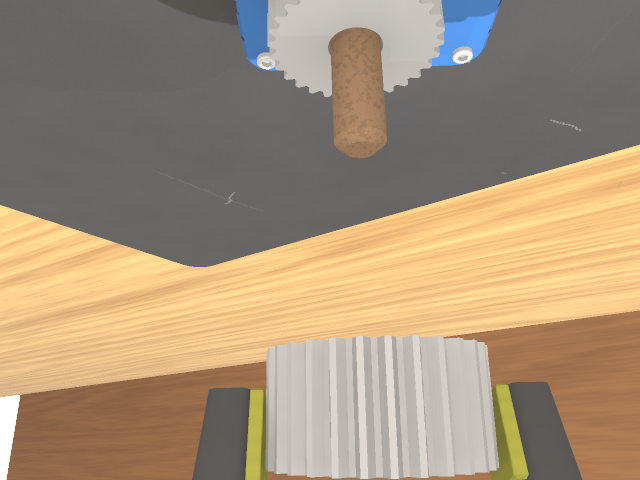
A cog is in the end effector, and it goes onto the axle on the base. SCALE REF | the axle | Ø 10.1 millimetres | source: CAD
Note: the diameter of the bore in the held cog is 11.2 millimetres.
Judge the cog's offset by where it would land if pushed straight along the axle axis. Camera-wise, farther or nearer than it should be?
Farther

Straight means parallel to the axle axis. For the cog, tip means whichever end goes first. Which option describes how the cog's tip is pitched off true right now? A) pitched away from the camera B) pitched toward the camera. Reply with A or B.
B

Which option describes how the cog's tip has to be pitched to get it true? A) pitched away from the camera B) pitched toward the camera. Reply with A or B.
A
